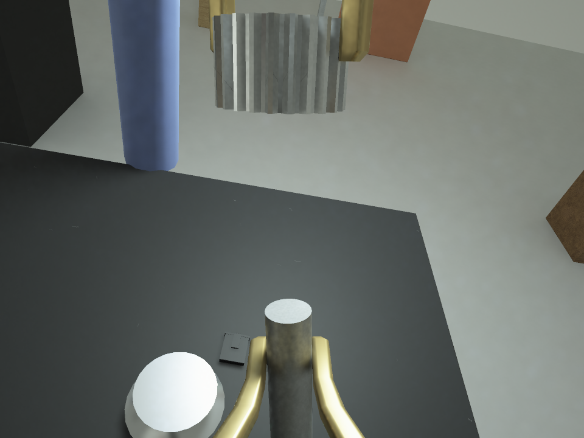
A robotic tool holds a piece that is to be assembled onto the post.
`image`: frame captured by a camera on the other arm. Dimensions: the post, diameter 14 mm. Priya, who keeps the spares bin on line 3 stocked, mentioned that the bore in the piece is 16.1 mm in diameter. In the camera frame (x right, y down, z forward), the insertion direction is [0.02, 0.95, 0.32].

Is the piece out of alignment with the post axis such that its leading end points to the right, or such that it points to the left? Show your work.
Leading end at (280, 106)
10 mm back along its center line: (281, 63)
If it were straight, that would be at (279, 63)
The difference has a component of 2.2 px to the right
At about 4.23 px/mm, that's 2.2 / 4.23 = 0.5 mm
Its tail end leans asin(0.5 / 10) = 3° that way, so its leading end points to the left
So: Left
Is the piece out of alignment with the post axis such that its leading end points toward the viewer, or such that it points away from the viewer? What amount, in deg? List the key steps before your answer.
If it were straight, the piece would be seen about 87° from end-on
It's seen about 85° from end-on
Its tail end leans 87 - 85 = 2° toward the viewer, so its leading end points away from the viewer
So: Away, 2°
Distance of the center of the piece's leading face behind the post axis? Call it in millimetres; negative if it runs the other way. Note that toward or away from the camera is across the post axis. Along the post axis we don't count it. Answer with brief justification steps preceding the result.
Leading end at (280, 106), post at (288, 310)
Gap along the axis ≈ 58.5 mm
Pushed straight on, it lands at (286, 315)
Its miss has a component of 5.0 px toward the viewer
Scale that way ≈ 1.83 px/mm
Offset = 5.0 / 1.83 = 2.7 mm
So: -2.7
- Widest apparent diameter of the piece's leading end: 115 px
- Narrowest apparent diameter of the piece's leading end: 11 px
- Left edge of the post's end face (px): (264, 311)
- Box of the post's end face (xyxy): [264, 298, 311, 323]
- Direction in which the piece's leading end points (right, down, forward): [-0.03, 0.94, 0.35]
